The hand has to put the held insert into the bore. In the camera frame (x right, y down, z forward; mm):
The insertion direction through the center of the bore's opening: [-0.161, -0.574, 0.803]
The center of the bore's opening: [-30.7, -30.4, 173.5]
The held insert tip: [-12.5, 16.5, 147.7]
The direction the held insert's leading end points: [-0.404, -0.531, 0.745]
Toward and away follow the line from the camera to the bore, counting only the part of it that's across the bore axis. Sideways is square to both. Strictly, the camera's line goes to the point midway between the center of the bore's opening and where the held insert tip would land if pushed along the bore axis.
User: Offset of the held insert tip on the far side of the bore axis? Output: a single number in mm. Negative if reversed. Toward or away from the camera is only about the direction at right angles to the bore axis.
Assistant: +23
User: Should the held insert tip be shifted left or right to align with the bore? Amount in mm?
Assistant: 10 mm left
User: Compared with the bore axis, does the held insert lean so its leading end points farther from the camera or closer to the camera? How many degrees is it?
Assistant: 0°
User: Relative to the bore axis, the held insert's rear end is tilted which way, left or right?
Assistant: right
